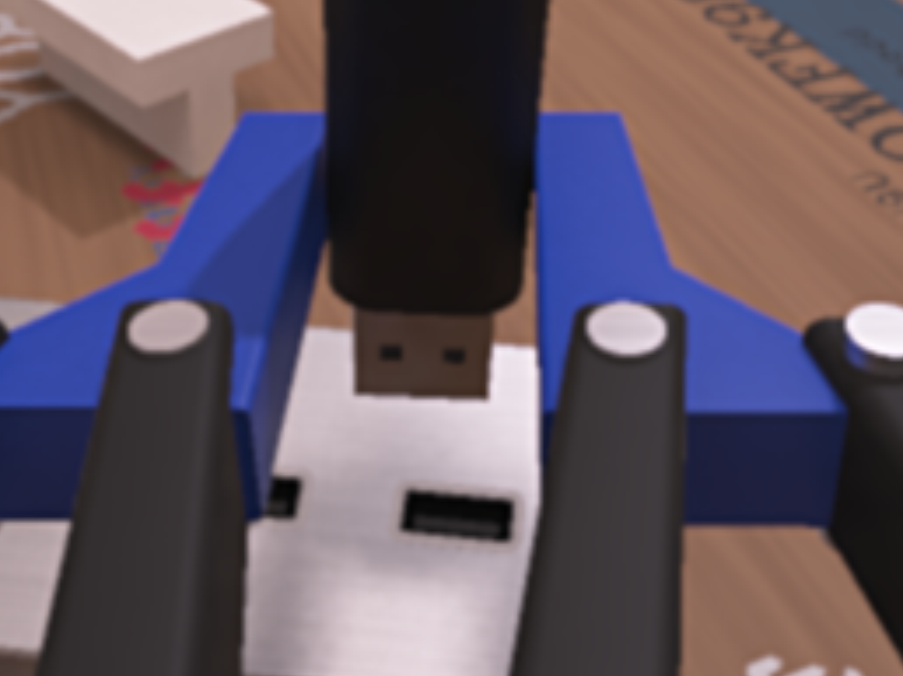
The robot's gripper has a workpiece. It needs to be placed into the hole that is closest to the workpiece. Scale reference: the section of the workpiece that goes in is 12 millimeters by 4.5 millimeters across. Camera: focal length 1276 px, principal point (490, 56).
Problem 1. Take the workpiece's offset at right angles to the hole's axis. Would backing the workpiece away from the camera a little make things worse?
No
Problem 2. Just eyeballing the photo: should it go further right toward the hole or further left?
It should go further right.
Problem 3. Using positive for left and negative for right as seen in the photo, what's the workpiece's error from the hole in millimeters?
+3.2 mm
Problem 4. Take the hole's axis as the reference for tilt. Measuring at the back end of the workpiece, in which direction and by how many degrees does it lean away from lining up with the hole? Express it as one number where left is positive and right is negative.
-2.8°
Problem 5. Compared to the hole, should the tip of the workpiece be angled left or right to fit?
Right.
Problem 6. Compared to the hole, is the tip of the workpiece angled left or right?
Left.
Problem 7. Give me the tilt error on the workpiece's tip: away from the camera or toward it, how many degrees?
Toward the camera, 13.3°
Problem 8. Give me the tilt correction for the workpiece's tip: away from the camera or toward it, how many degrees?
Away from the camera, 13.3°
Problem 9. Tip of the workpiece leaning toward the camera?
Yes
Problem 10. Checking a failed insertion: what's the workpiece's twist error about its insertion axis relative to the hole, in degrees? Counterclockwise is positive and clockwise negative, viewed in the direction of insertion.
4.4°
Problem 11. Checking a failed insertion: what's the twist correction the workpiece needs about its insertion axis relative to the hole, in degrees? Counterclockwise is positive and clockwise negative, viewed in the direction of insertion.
-4.4°
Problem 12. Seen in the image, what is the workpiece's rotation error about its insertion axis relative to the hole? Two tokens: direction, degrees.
anticlockwise 4.4
